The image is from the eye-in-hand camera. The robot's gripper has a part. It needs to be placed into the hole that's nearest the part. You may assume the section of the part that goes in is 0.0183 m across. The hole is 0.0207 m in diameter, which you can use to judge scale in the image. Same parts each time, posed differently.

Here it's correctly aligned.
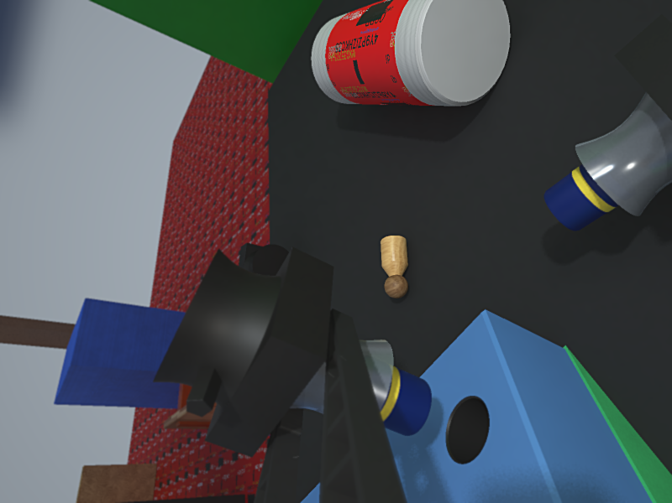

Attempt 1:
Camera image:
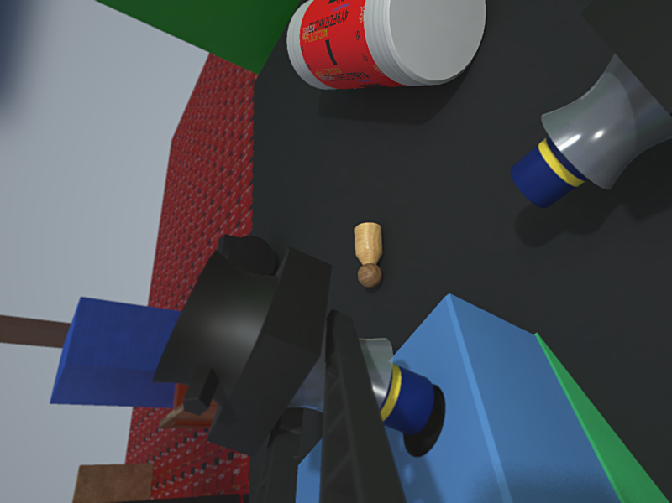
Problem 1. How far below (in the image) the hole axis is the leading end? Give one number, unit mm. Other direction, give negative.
-3.2
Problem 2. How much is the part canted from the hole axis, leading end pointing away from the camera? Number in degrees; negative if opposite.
-3
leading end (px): (418, 406)
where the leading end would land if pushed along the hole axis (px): (420, 406)

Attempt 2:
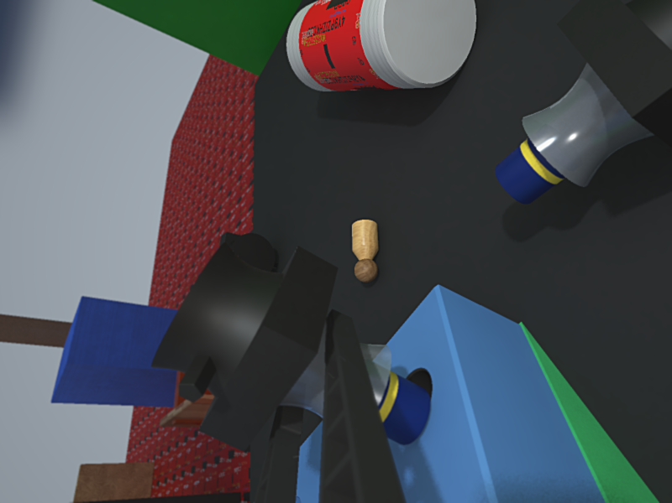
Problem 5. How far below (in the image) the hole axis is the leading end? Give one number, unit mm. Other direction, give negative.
+4.6
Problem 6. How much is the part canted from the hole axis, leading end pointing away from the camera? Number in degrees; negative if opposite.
-4
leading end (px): (414, 416)
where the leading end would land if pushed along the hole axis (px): (416, 417)

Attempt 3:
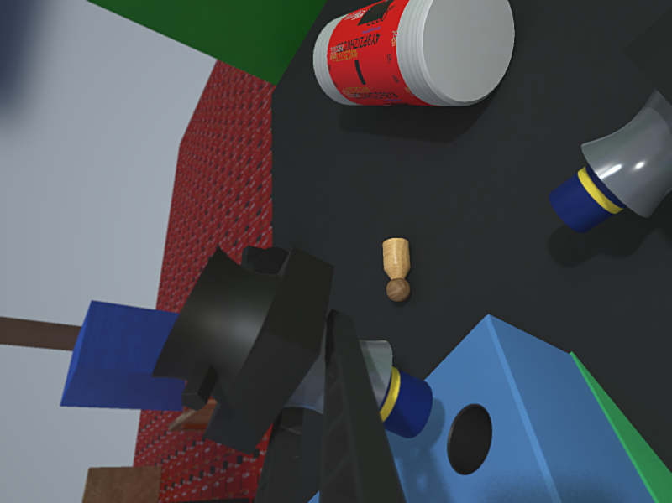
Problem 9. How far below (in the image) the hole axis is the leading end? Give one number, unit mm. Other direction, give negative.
-1.8
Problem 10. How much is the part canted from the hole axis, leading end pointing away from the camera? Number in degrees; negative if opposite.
-2
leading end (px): (416, 409)
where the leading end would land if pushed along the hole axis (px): (466, 430)

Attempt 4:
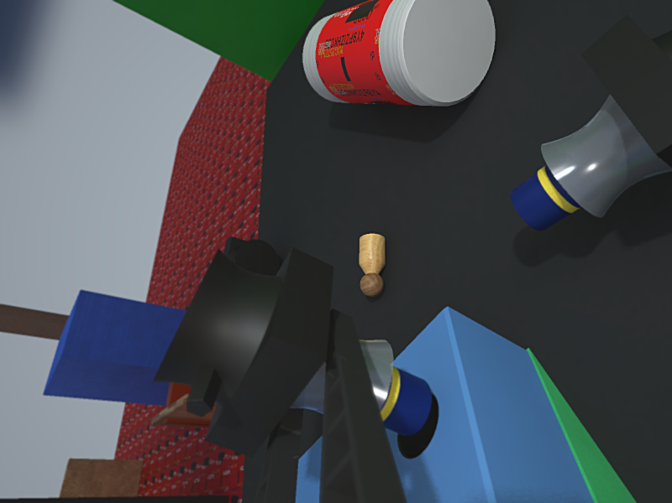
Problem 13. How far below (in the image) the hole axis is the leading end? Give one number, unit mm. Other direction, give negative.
-4.3
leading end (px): (415, 407)
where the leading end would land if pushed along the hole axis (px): (426, 412)

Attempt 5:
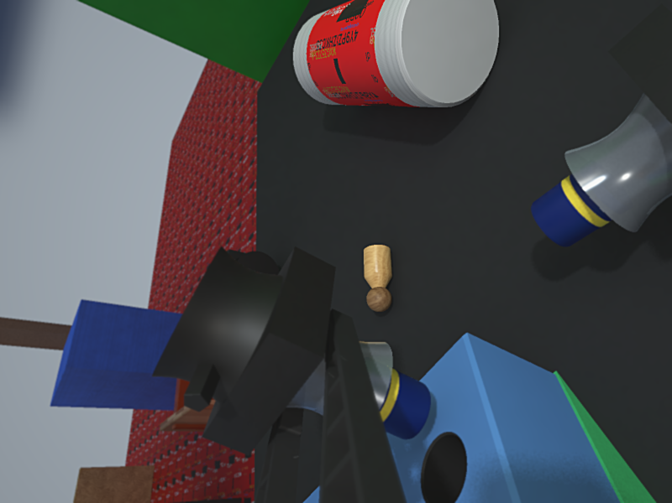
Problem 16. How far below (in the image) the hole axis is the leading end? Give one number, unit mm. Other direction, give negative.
-12.8
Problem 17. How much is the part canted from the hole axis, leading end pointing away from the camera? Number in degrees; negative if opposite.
-1
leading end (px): (414, 411)
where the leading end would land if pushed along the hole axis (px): (438, 421)

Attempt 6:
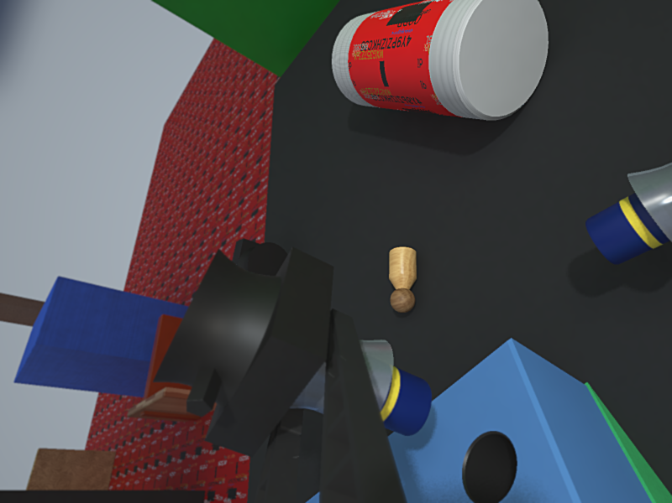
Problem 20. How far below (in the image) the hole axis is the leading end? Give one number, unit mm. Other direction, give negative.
-5.6
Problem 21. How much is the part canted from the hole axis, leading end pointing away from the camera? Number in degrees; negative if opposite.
-3
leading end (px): (415, 407)
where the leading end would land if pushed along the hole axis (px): (470, 437)

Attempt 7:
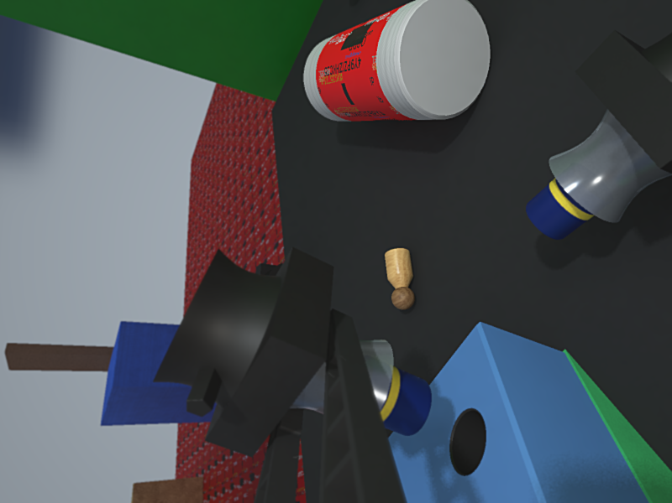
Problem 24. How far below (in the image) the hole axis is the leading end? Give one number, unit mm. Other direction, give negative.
-5.1
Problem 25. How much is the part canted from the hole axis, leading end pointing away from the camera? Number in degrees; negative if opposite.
+5
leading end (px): (415, 407)
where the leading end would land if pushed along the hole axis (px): (483, 429)
